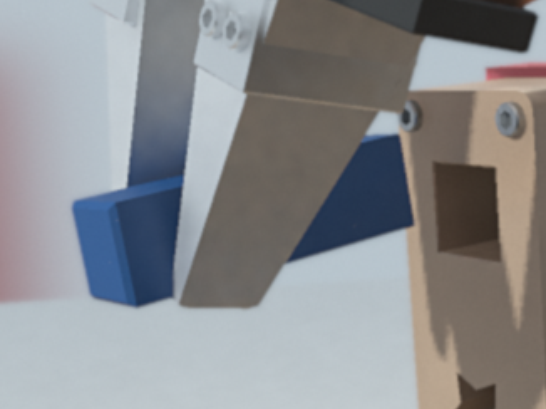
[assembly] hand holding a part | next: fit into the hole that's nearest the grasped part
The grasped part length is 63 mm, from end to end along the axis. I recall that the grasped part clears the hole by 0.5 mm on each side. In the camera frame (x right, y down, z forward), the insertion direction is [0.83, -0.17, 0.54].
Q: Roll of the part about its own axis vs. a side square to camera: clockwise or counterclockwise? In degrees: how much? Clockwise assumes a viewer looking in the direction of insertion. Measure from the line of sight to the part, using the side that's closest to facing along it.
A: clockwise, 9.0°

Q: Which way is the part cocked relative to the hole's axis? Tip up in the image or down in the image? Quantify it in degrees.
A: up, 4.1°

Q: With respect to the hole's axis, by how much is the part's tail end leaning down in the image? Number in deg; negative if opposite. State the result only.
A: 4.1

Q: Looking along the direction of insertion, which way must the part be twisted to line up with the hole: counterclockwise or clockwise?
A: clockwise

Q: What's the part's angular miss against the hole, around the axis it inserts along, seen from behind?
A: 3.3 degrees counterclockwise

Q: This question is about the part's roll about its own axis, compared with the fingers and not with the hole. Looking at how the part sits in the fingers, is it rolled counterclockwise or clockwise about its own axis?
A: counterclockwise

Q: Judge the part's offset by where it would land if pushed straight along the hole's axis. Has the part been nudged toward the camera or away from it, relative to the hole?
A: Away from it

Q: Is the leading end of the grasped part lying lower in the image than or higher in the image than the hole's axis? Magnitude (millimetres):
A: higher, 9.8 mm
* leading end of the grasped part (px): (383, 178)
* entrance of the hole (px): (465, 211)
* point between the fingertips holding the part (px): (183, 278)
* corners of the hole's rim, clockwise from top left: (432, 162), (494, 167), (500, 262), (438, 252)
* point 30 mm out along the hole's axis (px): (349, 234)
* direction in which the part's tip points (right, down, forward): [0.82, -0.24, 0.52]
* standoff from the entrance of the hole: 18.4 mm
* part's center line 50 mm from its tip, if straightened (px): (162, 216)
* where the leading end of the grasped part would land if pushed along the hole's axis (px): (452, 166)
